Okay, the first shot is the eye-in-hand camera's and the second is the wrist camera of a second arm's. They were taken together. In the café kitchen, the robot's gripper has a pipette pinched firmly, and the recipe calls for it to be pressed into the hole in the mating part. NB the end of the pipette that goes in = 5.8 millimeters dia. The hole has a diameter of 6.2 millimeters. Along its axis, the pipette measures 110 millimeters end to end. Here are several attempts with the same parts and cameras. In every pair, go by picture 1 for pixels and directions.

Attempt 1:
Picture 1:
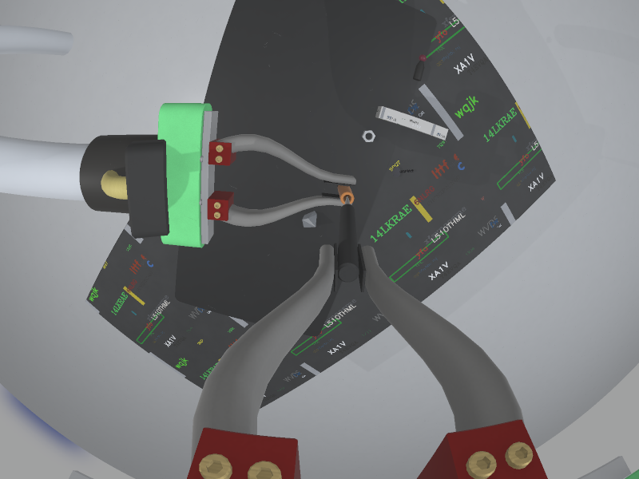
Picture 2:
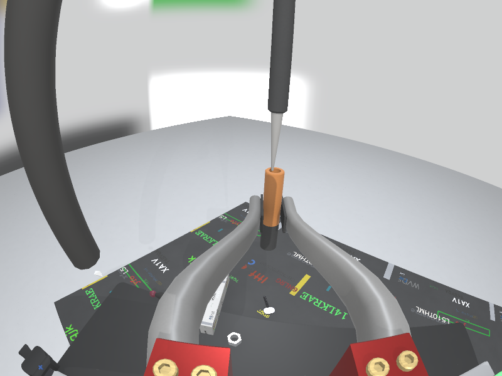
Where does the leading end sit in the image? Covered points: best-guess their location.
(347, 197)

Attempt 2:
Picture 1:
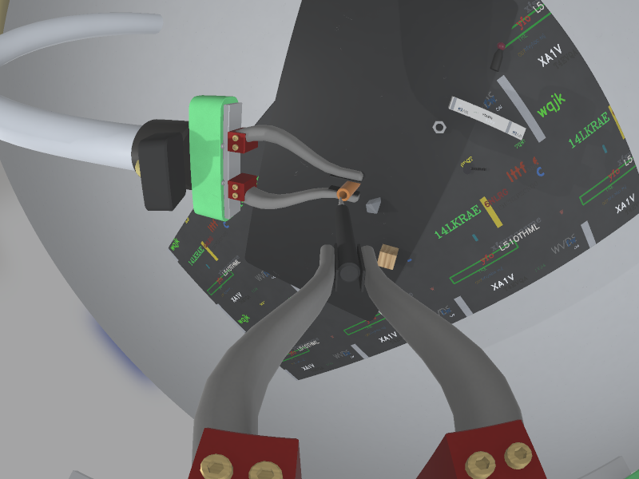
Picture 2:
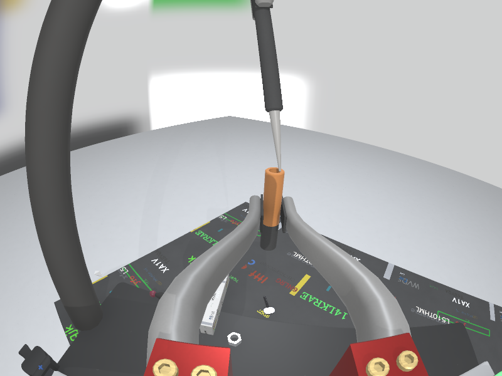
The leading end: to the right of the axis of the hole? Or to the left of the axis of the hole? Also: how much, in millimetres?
left, 1.8 mm
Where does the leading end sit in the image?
(340, 197)

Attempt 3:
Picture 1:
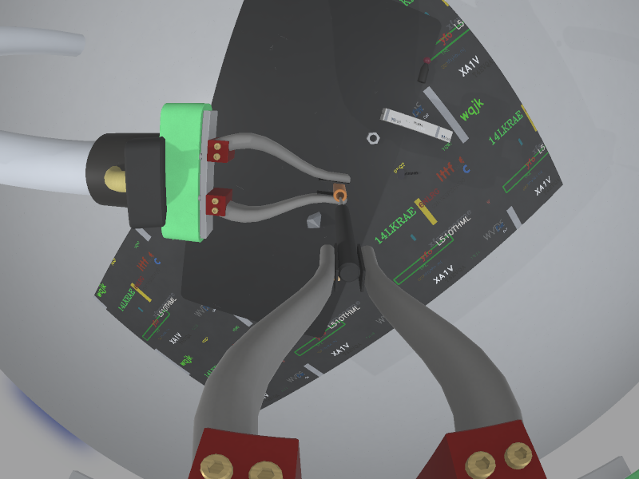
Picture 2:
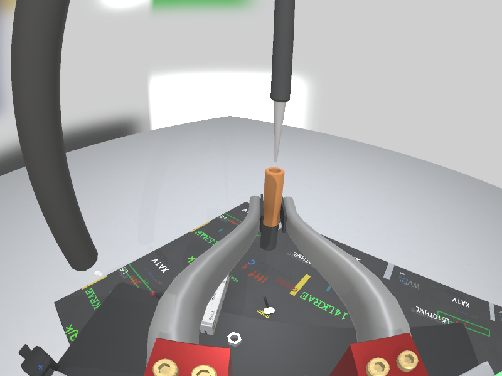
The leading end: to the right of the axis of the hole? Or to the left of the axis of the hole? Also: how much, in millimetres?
0.0 mm
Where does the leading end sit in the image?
(340, 197)

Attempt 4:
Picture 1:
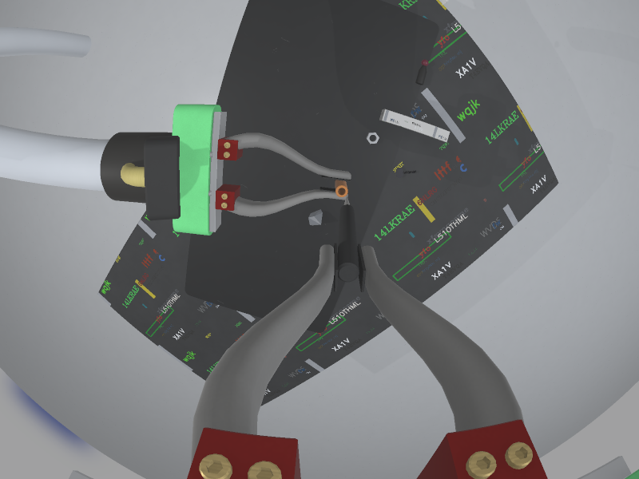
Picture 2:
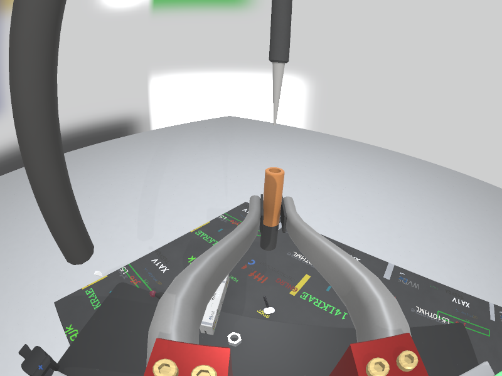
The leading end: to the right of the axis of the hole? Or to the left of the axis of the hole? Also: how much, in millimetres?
right, 2.8 mm
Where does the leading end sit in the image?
(346, 197)

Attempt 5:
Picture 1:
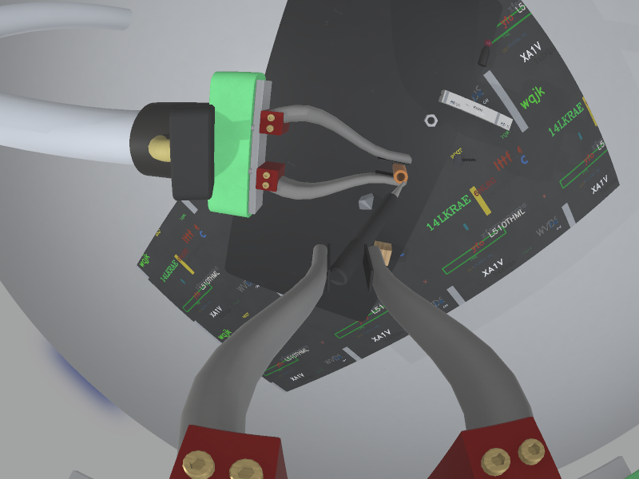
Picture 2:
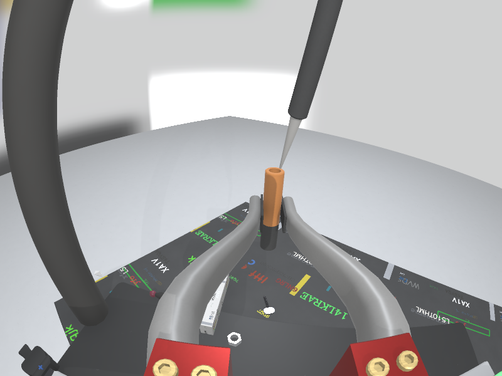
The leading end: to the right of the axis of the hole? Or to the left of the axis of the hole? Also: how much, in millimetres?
right, 1.2 mm
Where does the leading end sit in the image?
(403, 181)
